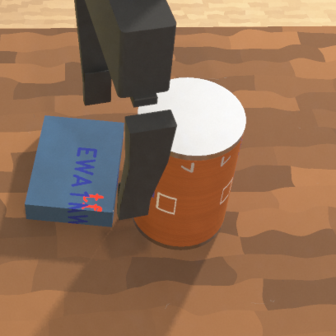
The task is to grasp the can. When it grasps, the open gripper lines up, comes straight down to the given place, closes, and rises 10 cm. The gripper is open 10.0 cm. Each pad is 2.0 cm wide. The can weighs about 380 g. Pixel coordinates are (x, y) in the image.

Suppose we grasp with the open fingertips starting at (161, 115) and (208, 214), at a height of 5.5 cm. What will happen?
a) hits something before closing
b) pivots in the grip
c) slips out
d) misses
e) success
e
